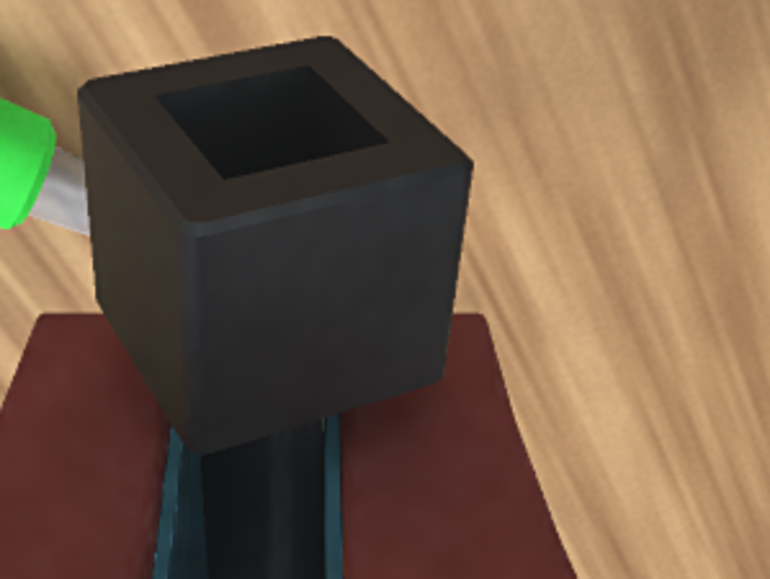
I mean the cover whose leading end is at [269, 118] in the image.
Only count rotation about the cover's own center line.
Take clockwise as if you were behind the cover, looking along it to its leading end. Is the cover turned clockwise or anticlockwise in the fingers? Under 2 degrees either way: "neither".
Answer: clockwise

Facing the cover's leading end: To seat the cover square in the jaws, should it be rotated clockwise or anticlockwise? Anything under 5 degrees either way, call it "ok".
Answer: clockwise

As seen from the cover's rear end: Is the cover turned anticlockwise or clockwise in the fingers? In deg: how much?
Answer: clockwise, 27 degrees
